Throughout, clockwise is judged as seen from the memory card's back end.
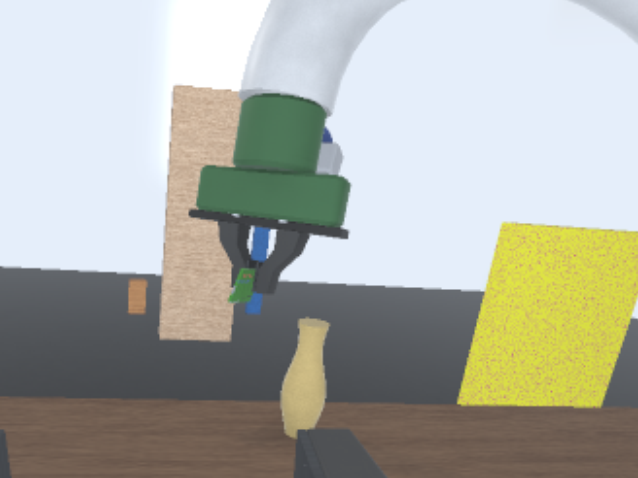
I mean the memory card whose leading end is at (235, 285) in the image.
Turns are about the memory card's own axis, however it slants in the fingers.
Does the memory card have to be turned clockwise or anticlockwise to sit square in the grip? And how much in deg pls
14° clockwise
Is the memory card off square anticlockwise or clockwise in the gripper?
anticlockwise
